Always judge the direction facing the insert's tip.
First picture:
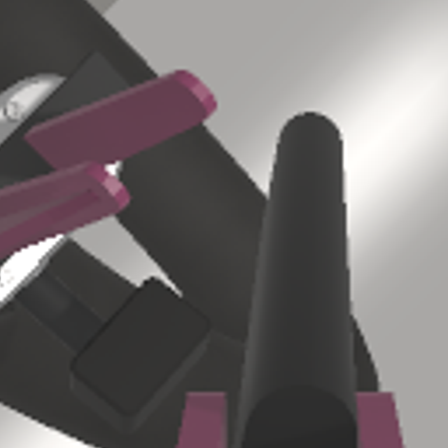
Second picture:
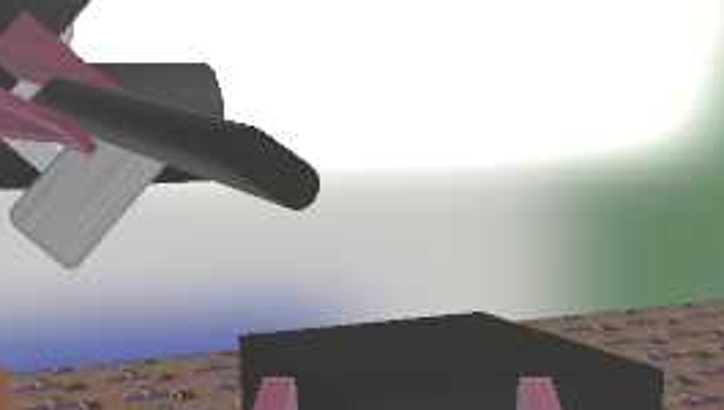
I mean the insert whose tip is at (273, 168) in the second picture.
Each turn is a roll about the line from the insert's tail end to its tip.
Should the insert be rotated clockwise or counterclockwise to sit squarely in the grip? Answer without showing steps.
Clockwise
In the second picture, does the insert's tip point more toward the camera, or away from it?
Toward
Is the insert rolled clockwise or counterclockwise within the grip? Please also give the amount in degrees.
Counterclockwise, 11°
